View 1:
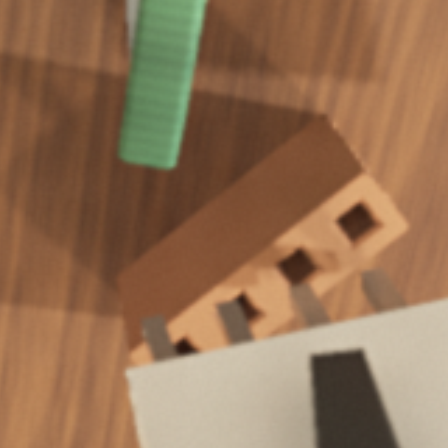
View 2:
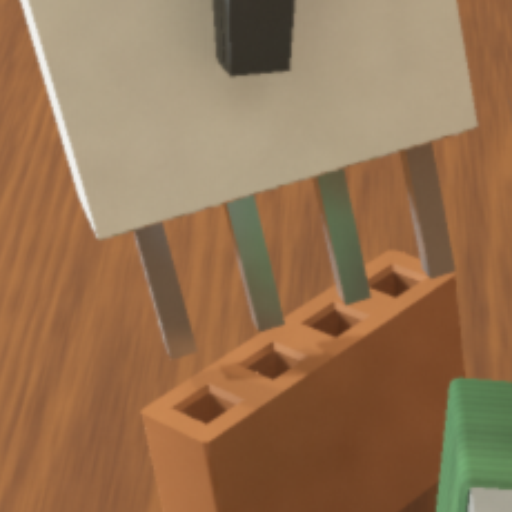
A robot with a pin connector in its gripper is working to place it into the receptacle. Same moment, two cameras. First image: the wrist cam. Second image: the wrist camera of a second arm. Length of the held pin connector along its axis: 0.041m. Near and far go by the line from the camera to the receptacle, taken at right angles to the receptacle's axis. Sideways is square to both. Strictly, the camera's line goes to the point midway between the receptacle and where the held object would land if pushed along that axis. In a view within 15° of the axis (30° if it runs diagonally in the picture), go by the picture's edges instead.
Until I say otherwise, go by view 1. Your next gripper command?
Tilt the pin connector's back end 2° left and 5° towards the camera, pivoting on its leading end. Twist it 30° counterclockwise, as seen from its back end. Shift the pin connector 0.9 mm right and 0.6 mm away from the camera. Then guide it straight in.
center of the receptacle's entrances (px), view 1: [267, 292]
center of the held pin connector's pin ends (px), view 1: [263, 302]
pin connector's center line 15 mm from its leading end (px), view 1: [299, 374]
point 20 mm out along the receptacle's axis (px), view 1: [304, 378]
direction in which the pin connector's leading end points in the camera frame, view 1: [-0.19, -0.53, 0.83]
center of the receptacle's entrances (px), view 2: [304, 339]
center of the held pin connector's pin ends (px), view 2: [312, 309]
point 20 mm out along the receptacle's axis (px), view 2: [273, 138]
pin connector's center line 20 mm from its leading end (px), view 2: [263, 100]
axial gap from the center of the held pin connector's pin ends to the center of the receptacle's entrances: 3.1 mm
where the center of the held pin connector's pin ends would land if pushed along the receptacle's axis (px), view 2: [316, 338]
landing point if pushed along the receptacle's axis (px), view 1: [258, 290]
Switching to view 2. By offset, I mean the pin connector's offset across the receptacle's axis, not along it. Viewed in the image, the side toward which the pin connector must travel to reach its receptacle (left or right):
Left
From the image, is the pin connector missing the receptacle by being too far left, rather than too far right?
No
